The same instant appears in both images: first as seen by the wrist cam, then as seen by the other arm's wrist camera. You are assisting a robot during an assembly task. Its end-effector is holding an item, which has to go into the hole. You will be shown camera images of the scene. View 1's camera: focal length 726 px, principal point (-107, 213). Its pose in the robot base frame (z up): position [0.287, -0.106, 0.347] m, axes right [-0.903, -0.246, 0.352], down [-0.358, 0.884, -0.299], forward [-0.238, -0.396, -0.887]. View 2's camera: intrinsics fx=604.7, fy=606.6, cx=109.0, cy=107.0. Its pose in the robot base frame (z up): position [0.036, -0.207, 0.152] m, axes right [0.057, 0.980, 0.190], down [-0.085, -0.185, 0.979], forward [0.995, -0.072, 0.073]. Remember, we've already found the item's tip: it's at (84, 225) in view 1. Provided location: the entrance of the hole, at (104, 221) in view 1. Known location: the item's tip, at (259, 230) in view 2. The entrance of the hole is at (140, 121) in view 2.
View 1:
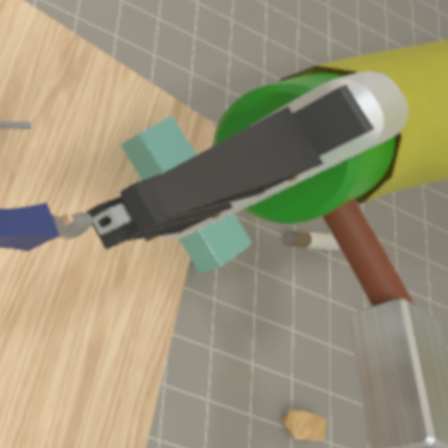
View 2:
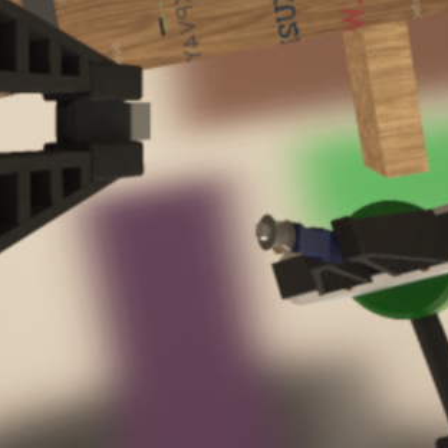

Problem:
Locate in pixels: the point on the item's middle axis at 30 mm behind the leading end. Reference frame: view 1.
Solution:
(15, 227)

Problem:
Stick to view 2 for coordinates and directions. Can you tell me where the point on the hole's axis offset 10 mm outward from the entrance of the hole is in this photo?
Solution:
(168, 121)

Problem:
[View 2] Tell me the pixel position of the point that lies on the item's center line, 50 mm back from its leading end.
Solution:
(315, 243)

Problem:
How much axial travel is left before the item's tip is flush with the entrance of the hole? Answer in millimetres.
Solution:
46.8 mm

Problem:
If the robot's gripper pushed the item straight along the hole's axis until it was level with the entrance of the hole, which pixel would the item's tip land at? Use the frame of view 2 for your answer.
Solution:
(150, 258)

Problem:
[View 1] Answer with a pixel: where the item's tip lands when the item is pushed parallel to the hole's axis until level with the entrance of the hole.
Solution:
(185, 187)

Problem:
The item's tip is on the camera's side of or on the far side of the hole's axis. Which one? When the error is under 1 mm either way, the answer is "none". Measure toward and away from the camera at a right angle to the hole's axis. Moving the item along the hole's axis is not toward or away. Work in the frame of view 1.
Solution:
camera's side

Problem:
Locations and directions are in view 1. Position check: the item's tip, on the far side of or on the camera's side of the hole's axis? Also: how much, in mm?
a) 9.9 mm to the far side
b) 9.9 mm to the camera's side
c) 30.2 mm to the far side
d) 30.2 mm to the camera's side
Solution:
d

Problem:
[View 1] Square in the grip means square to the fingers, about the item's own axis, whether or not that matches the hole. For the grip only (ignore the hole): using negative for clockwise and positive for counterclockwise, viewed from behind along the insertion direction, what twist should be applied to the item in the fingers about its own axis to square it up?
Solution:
-21.7°

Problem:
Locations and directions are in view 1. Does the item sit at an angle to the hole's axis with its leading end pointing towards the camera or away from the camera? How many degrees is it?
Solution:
away, 12.1°

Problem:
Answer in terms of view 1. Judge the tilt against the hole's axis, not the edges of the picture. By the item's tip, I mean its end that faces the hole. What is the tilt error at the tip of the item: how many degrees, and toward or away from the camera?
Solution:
12.1° away from the camera

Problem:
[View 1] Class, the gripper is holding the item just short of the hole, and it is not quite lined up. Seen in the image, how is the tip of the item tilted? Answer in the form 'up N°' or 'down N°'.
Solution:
down 9.1°

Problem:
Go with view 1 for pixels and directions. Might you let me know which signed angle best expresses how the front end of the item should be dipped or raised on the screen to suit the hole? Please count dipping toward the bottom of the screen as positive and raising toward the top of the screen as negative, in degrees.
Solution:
-9.1°

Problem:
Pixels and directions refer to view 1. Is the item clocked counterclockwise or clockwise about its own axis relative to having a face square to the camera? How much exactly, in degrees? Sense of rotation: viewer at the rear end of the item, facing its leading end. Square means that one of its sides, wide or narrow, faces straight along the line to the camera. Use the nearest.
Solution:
Hard to tell from this view: probably between 12.0° counterclockwise and 45.0° counterclockwise. I'd look again from closer, or from another side.

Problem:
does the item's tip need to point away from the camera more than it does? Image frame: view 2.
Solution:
yes

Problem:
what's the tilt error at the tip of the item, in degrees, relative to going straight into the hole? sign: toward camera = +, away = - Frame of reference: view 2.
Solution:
+9.8°
